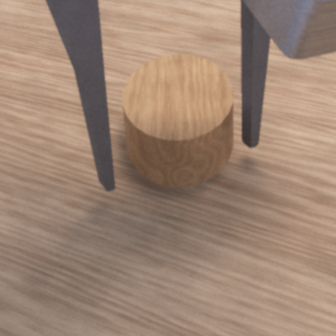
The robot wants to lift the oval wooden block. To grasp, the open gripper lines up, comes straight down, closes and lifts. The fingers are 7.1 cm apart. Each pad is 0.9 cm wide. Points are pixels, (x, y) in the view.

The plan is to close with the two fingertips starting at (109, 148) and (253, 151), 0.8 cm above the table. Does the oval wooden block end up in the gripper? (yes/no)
yes
